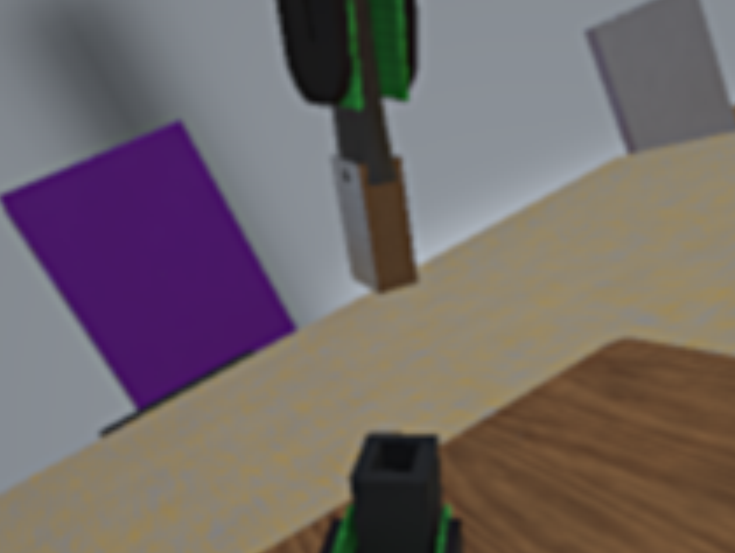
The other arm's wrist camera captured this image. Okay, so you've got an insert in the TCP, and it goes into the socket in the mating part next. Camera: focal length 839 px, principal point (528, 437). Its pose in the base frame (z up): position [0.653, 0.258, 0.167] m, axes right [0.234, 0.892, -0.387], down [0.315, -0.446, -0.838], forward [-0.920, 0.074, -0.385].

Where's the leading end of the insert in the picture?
(385, 281)

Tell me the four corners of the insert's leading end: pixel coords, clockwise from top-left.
(353, 279), (390, 269), (417, 283), (379, 294)

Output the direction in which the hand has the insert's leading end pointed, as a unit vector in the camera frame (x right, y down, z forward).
[0.06, 0.85, 0.52]

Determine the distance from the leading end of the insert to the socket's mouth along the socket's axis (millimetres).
30 mm

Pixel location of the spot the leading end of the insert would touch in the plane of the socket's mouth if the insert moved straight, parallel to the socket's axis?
(400, 445)

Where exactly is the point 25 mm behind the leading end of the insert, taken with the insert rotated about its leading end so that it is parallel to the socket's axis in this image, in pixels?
(369, 114)

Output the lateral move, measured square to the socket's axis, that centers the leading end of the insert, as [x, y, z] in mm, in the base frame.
[3.4, -1.4, -0.2]

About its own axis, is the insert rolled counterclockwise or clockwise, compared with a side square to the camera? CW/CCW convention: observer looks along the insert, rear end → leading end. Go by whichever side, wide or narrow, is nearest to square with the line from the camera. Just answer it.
Counterclockwise

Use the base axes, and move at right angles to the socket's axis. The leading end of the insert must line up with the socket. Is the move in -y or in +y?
-y

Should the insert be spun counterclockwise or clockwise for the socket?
Clockwise

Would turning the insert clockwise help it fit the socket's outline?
Yes.

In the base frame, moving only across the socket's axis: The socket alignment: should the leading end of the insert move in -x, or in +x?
+x

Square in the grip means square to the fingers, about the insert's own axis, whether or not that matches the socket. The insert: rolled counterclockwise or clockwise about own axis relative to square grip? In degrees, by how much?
Can't tell exactly from this view: probably between 20° clockwise and 8° counterclockwise. I'd look again from closer, or from another side.

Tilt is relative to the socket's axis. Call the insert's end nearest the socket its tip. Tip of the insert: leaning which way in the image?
Right

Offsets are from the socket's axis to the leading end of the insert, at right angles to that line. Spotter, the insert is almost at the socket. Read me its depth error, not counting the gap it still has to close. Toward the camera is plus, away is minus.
-4 mm

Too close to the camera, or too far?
Too far.

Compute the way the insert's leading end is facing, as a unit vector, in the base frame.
[-0.19, -0.29, -0.94]

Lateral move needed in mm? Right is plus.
-1 mm

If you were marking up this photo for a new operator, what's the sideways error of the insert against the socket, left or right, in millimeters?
Right, 1 mm
